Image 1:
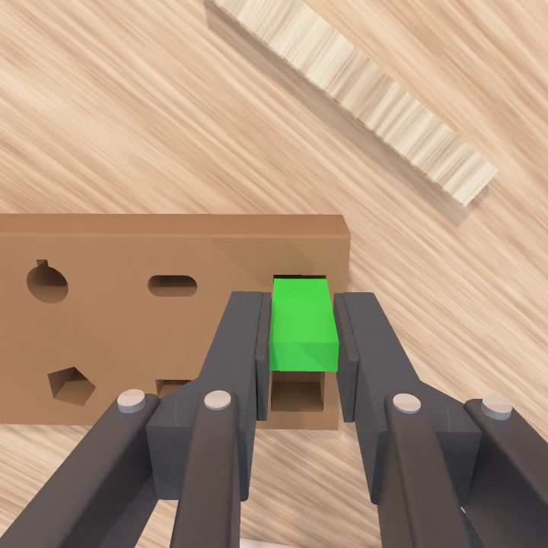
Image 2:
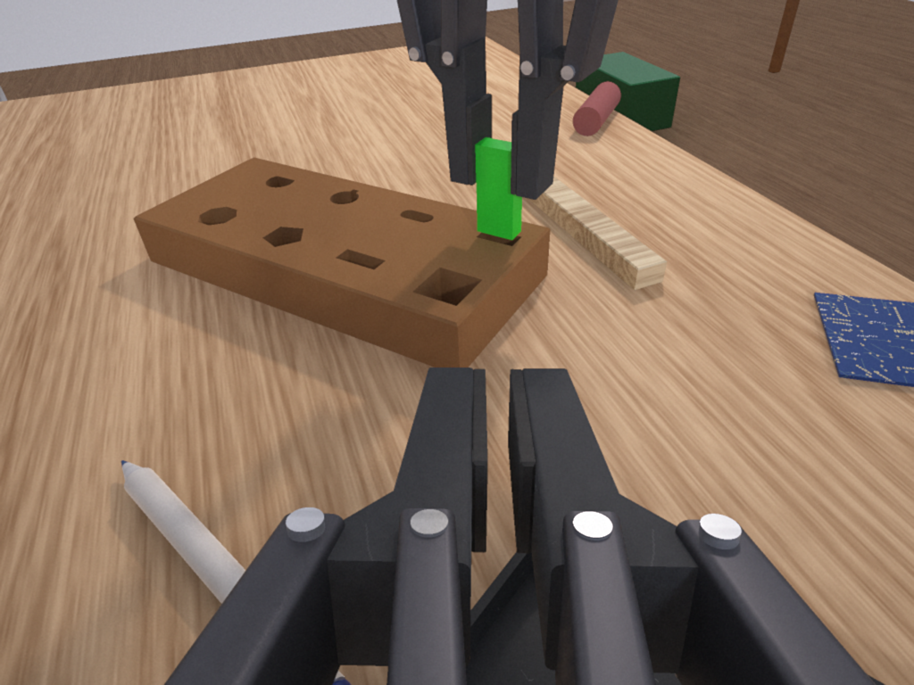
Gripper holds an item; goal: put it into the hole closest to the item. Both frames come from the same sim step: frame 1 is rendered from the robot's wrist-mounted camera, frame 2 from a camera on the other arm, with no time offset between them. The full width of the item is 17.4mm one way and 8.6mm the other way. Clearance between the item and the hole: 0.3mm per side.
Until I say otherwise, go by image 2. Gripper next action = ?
It's lined up and straight, so guide it straight in.
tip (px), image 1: (300, 290)
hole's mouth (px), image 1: (299, 287)
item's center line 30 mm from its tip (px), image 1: (302, 337)
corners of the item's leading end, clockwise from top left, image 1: (274, 278), (326, 279), (325, 302), (274, 301)
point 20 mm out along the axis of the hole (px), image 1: (301, 315)
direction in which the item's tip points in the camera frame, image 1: [0.03, -0.39, 0.92]
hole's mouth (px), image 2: (498, 237)
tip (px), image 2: (499, 231)
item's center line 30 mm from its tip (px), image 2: (499, 166)
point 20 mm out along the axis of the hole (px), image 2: (499, 195)
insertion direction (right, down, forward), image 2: [0.04, 0.77, 0.63]
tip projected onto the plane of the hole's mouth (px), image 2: (499, 237)
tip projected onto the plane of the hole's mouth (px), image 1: (299, 287)
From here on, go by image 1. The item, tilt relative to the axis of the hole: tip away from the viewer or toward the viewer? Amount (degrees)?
0.0°
